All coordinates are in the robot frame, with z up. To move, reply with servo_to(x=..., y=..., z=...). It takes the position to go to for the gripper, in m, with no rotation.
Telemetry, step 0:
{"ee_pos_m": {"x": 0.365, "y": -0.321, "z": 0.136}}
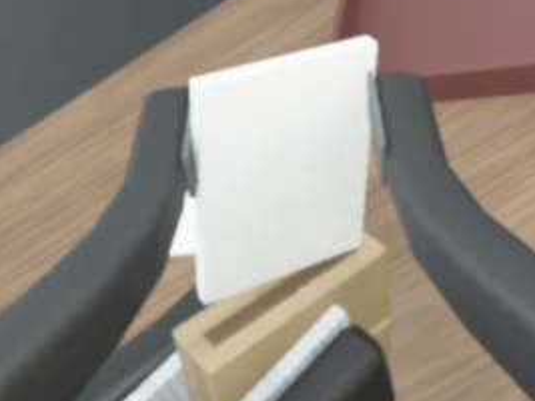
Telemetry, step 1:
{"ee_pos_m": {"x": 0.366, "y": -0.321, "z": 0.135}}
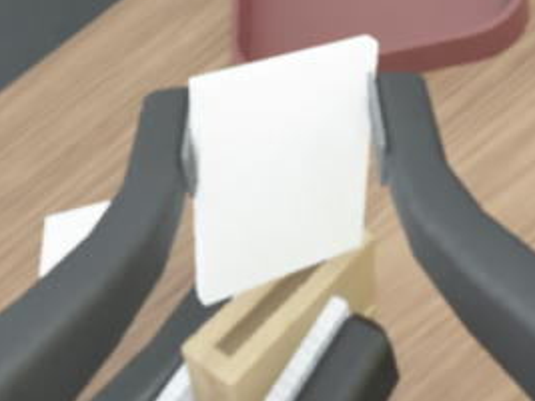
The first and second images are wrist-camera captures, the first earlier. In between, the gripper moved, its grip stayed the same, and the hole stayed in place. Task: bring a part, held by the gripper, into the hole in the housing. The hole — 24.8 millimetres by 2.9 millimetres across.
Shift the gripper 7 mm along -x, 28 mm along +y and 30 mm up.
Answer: servo_to(x=0.359, y=-0.293, z=0.165)
